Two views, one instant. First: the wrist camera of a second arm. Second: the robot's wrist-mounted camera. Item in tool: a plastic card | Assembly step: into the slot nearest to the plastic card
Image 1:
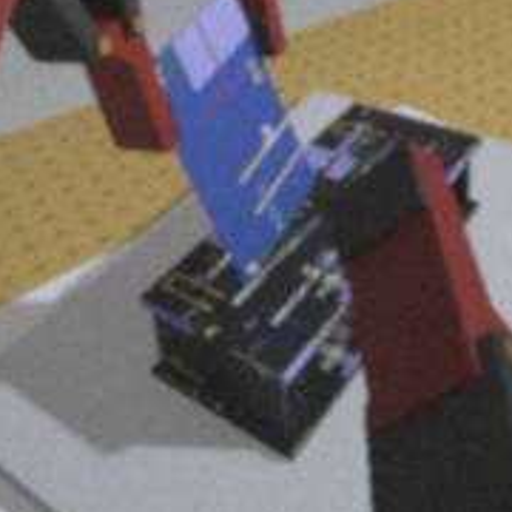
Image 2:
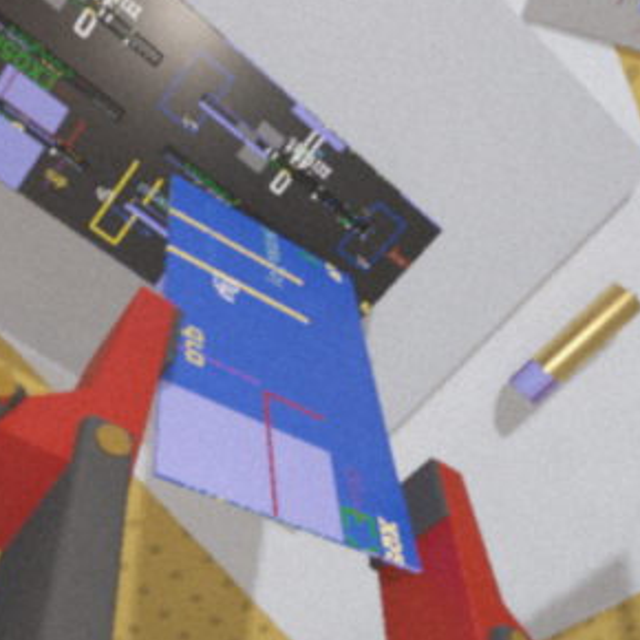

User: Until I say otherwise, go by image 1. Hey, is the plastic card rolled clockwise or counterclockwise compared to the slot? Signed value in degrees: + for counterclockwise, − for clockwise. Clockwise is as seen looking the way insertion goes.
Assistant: +5

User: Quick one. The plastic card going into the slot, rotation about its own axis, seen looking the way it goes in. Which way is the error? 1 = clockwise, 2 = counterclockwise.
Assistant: 2

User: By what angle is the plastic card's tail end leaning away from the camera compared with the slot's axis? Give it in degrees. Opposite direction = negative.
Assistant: 0
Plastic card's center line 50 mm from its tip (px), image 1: (229, 117)
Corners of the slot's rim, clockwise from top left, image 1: (319, 216), (324, 218), (240, 305), (235, 302)
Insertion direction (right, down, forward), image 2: [-0.08, -0.46, 0.88]
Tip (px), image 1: (283, 231)
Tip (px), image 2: (266, 229)
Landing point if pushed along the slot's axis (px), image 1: (285, 262)

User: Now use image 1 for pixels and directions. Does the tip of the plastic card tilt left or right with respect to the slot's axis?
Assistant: Right

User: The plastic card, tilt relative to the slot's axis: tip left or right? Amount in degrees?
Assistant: Right, 17°
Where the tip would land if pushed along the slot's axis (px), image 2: (261, 214)
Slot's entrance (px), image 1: (282, 257)
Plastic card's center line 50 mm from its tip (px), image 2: (282, 372)
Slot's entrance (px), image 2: (251, 218)
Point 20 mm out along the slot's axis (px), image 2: (257, 240)

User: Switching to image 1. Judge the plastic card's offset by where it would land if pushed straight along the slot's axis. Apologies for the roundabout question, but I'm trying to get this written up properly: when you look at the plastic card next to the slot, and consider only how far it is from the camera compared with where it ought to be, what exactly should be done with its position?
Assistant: Move it farther from the camera
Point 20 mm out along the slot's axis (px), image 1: (279, 213)

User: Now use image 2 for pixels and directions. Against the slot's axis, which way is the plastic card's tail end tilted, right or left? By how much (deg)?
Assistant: Left, 6°

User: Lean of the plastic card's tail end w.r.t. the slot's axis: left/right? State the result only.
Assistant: Left
